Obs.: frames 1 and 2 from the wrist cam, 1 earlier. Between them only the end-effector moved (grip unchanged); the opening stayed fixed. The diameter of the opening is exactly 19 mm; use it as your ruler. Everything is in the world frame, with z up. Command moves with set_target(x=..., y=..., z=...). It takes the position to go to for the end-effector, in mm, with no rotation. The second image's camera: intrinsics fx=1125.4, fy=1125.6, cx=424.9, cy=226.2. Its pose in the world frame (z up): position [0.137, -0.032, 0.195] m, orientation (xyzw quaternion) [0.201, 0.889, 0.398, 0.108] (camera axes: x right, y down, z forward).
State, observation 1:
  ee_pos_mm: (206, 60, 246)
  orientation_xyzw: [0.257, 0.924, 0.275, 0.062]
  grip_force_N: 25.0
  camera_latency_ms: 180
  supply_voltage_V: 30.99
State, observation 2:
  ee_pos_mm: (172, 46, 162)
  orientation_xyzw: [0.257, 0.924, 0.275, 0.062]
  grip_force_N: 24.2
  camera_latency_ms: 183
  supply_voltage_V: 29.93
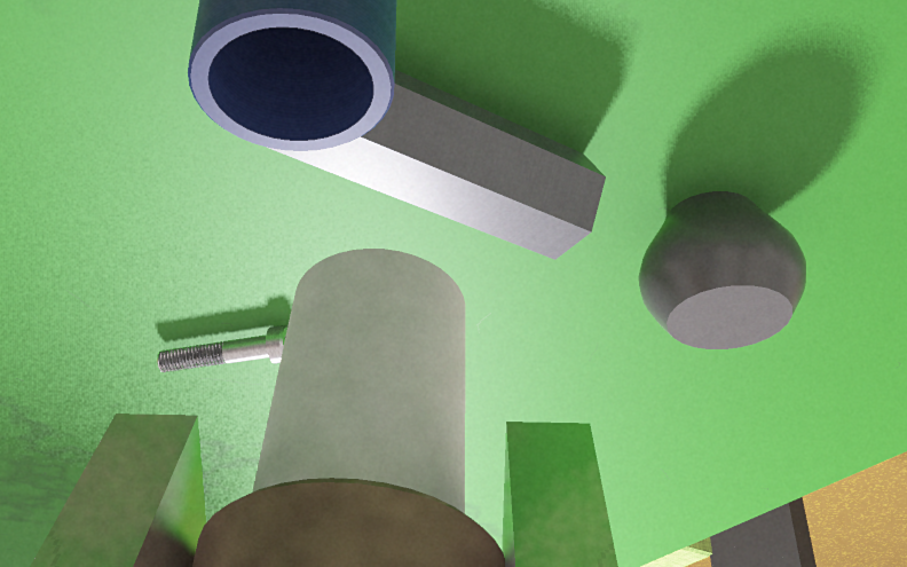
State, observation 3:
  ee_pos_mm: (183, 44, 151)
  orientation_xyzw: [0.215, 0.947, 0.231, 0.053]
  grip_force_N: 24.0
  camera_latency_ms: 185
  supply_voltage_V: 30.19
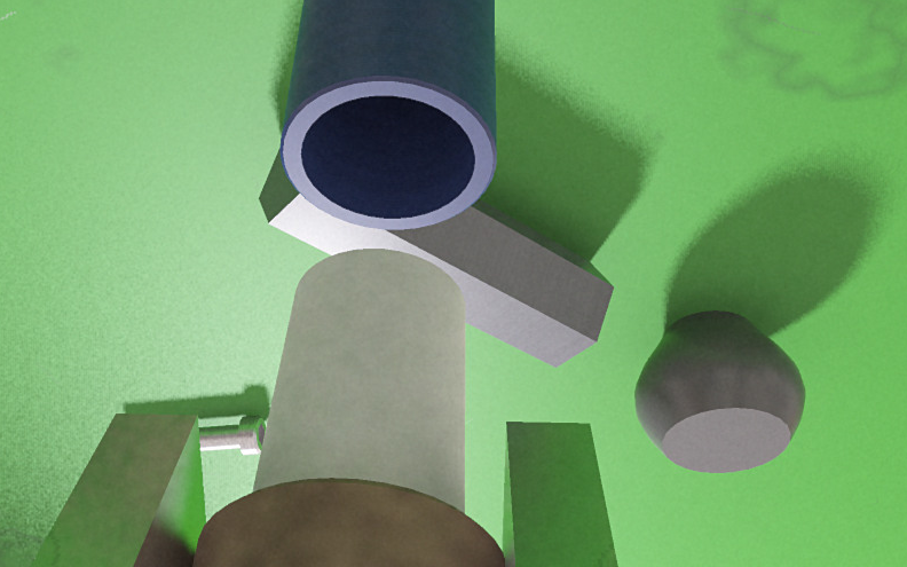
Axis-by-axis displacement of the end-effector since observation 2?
(11, -2, -11)
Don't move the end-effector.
set_target(x=183, y=44, z=151)
